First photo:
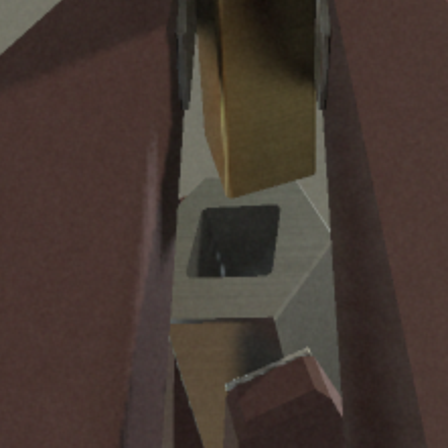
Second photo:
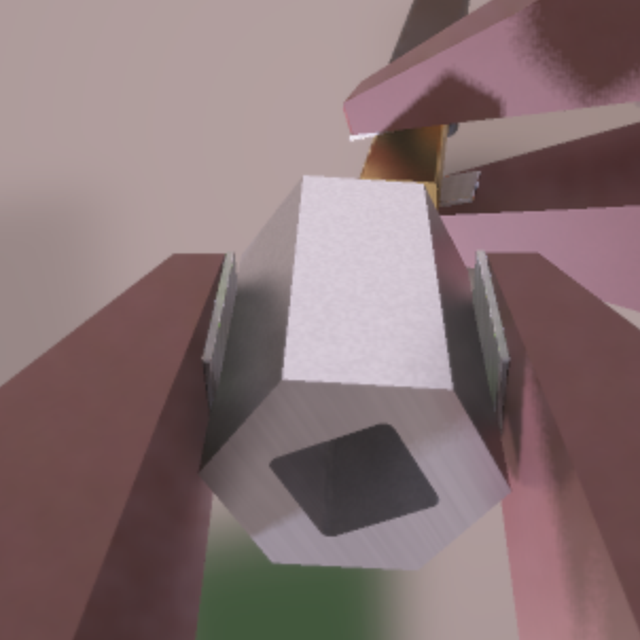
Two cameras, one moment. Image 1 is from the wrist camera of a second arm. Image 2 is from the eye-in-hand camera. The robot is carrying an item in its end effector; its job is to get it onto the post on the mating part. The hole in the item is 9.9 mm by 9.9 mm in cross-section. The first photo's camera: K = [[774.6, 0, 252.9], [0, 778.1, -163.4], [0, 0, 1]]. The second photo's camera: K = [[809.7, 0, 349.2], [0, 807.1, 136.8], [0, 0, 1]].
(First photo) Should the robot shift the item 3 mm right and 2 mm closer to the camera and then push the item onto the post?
Not yet. Swing the item's back end 9.1 deg left and 6.5 deg farther from the camera, pivoting on its leading end. Roll it 25.1 deg clockwise, as seen from its back end. Then make that move, and slide it straight on.
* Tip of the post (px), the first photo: (258, 151)
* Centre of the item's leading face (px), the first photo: (234, 239)
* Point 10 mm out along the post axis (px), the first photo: (261, 219)
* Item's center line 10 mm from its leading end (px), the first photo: (251, 304)
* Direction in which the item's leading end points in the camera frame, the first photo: [-0.20, -0.93, -0.31]
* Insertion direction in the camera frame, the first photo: [-0.03, -0.91, -0.41]
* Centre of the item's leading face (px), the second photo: (355, 260)
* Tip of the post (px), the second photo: (396, 215)
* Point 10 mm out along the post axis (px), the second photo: (387, 256)
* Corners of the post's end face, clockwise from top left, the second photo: (357, 177), (437, 182), (434, 253), (357, 246)
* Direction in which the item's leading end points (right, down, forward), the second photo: [0.00, -0.48, 0.88]
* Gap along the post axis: 16 mm
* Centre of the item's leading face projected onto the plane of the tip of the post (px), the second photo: (374, 195)
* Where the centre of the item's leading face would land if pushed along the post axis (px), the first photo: (228, 138)
